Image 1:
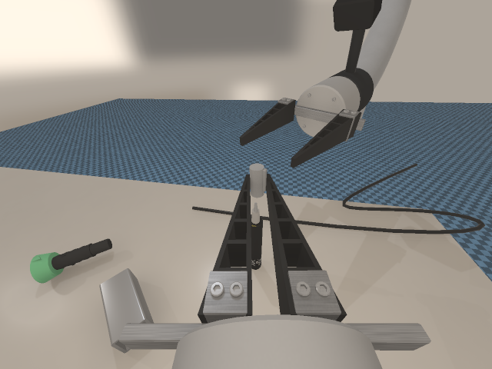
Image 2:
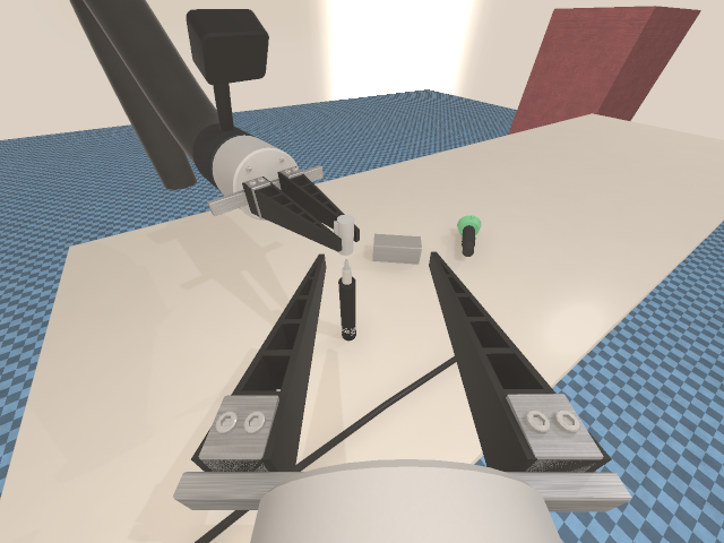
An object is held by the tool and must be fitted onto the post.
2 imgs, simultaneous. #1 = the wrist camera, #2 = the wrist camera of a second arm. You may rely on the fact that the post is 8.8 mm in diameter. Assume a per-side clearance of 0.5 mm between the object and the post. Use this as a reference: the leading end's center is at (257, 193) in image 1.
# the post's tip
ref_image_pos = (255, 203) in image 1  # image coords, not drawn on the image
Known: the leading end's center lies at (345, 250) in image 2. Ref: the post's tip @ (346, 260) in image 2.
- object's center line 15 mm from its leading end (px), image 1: (257, 180)
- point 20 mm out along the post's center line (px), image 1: (255, 187)
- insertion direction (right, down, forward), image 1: [0.03, 0.80, 0.60]
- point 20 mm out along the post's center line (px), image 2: (345, 240)
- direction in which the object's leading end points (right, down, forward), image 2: [-0.04, 0.73, 0.68]
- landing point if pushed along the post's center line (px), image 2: (345, 261)
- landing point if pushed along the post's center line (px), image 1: (257, 202)
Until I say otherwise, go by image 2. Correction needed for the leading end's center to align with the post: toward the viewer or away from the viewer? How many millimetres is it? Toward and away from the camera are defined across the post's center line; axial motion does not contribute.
1.6 mm away
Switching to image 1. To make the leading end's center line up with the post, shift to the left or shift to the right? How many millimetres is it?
1.4 mm left
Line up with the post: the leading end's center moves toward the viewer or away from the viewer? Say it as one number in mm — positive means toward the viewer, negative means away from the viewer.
0.9
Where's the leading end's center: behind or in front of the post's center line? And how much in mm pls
0.9 mm behind
